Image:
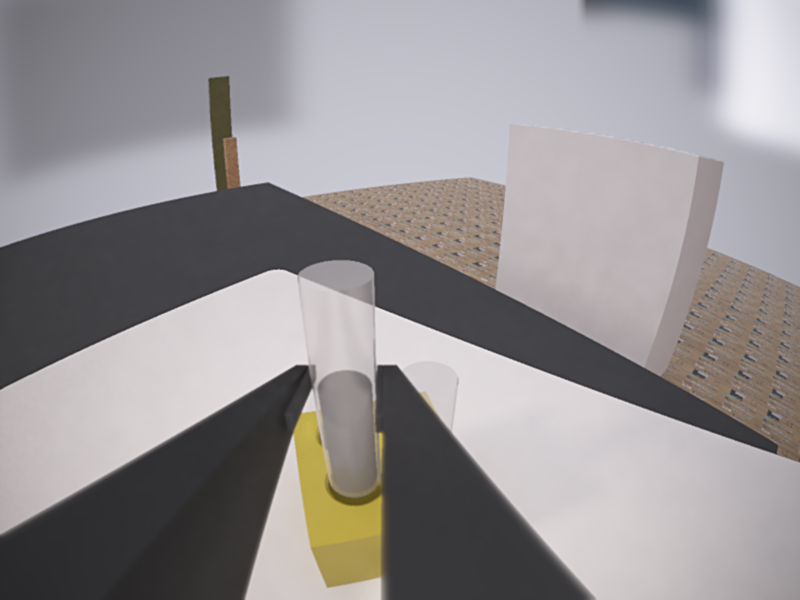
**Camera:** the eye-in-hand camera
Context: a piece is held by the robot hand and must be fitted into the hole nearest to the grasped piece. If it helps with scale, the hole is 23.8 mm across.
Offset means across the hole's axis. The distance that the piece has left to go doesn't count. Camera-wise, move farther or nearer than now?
Farther
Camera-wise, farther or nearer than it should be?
Nearer
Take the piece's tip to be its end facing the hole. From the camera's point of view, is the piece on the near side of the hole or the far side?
The near side.
